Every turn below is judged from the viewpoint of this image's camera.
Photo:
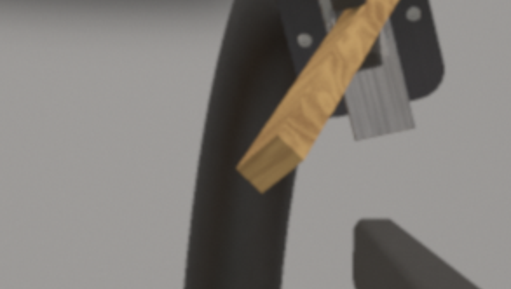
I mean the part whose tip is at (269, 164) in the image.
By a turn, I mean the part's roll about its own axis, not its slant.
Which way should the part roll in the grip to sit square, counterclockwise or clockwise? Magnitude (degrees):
clockwise, 30.6 degrees
